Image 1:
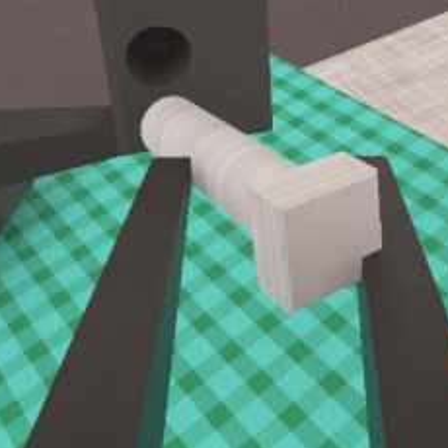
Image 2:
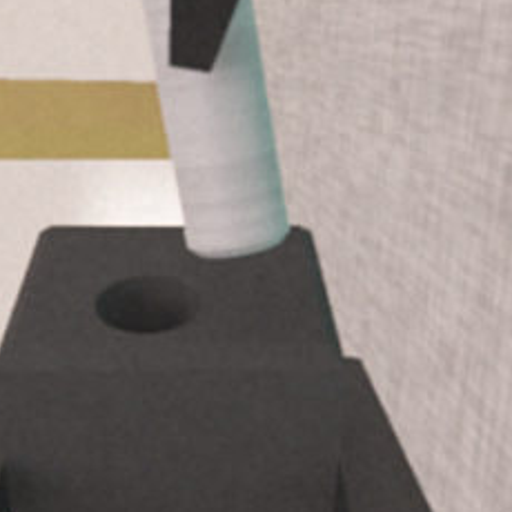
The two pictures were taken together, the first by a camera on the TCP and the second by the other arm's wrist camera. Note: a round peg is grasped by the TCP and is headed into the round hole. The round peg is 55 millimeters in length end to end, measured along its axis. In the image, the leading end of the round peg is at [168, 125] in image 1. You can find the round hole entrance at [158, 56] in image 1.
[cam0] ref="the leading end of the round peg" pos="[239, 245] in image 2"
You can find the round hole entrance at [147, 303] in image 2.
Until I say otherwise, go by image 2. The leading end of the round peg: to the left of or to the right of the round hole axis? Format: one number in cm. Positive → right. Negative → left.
1.1

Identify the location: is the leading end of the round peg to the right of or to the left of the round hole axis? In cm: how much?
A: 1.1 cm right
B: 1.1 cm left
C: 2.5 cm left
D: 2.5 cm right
A

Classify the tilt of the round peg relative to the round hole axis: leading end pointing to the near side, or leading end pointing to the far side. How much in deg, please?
near side, 17°

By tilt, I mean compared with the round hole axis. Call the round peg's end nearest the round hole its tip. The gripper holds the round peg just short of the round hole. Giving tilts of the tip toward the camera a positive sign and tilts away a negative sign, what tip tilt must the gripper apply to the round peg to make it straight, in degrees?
-17°
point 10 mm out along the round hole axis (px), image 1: [165, 79]
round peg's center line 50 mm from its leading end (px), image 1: [312, 226]
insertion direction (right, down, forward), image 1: [-0.27, -0.45, 0.85]
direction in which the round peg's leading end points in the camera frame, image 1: [-0.52, -0.22, 0.83]
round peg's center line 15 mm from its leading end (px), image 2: [217, 114]
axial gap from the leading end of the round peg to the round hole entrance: 0.8 cm
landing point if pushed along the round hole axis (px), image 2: [238, 304]
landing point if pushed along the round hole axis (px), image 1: [163, 105]
